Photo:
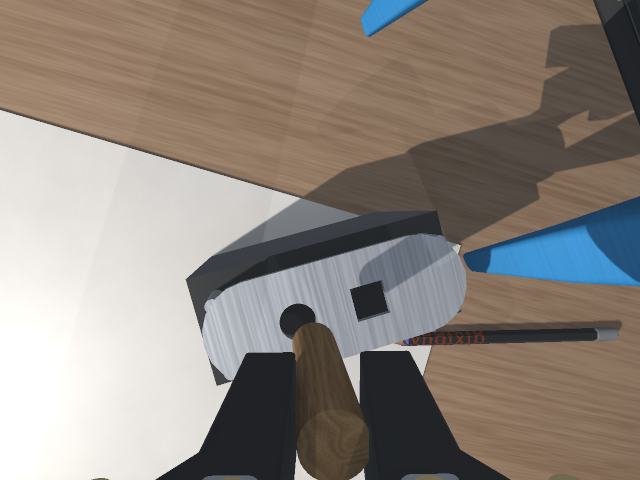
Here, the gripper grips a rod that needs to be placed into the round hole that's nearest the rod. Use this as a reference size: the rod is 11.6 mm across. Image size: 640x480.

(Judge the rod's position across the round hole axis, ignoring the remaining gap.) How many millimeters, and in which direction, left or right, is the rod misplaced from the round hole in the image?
2 mm, right
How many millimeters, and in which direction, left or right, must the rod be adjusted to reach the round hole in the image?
2 mm, left
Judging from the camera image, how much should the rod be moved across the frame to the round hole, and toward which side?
2 mm toward the left
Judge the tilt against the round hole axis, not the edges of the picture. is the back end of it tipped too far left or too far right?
left
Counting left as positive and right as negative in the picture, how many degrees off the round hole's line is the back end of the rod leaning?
3.5°
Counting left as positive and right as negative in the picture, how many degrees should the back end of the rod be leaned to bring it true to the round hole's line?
-3.5°
